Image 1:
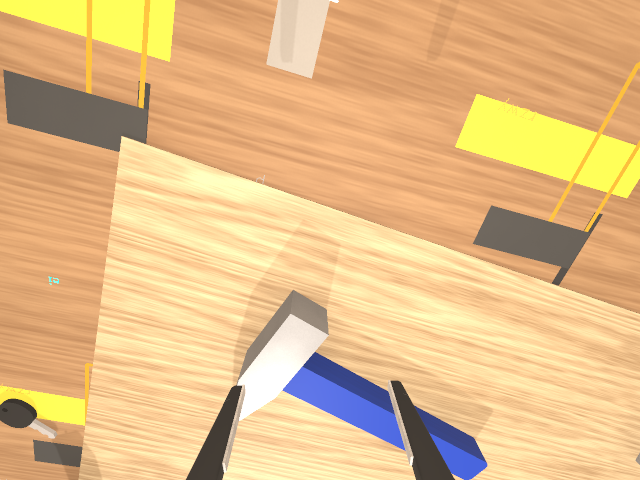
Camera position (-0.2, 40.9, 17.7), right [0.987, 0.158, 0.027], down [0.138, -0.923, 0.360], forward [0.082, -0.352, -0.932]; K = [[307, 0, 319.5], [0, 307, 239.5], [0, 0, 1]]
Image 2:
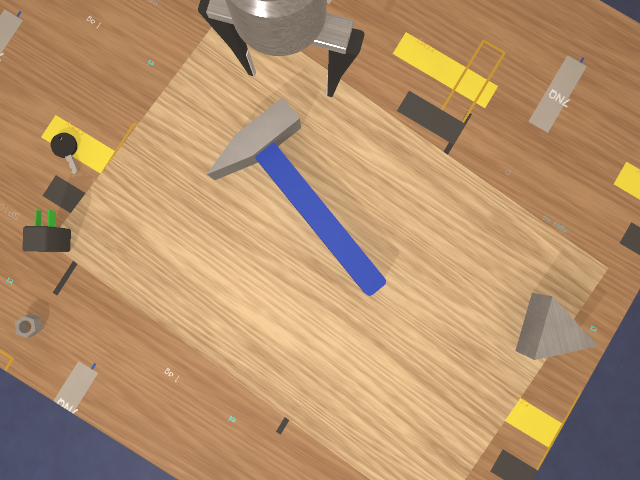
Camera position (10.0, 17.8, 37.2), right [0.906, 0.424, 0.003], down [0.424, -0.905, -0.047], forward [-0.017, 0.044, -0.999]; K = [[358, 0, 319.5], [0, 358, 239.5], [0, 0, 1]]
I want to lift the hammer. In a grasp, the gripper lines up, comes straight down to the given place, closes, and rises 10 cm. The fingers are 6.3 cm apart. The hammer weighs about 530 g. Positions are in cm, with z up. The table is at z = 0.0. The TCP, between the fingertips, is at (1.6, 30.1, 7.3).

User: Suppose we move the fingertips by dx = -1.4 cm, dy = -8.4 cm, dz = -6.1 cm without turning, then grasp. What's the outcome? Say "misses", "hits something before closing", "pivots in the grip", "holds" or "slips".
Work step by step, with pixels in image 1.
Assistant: Open fingertips: (234, 405) and (322, 402)
Their height above the table: 1.2 cm
Way in: a finger hits the hammer at (228, 421).
Answer: hits something before closing
